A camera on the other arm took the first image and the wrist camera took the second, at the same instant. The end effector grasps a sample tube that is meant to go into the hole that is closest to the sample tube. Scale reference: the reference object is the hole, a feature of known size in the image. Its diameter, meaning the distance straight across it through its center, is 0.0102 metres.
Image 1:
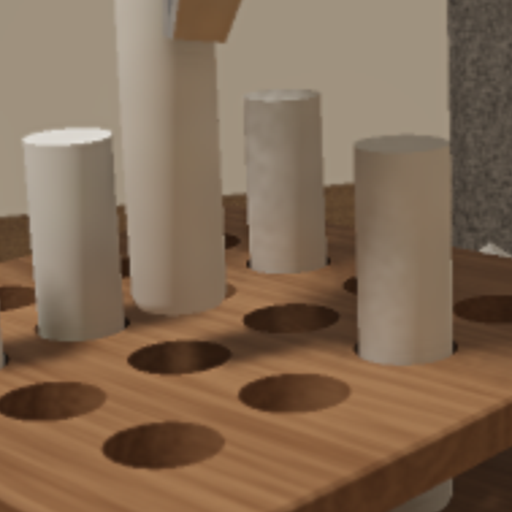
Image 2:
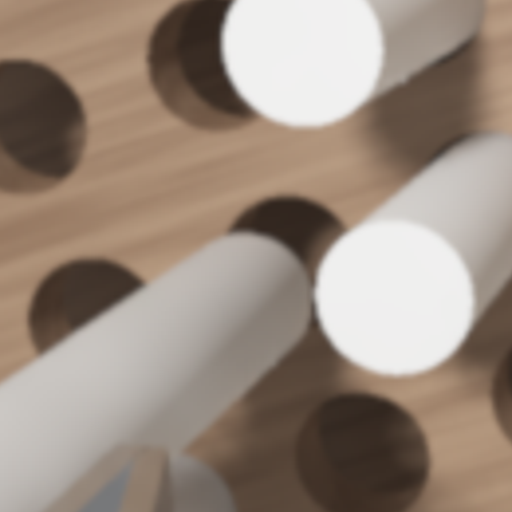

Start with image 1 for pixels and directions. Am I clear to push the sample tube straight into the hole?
Yes. It's lined up and straight, so push it straight in.
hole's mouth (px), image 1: (179, 356)
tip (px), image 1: (180, 302)
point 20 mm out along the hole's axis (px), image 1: (167, 155)
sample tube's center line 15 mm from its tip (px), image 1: (171, 148)
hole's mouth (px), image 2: (290, 262)
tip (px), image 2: (252, 293)
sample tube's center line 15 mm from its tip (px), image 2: (141, 382)
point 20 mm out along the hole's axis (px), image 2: (151, 372)
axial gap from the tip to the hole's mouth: 0.0056 m
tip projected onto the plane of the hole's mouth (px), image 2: (286, 267)
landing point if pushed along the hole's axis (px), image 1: (183, 357)
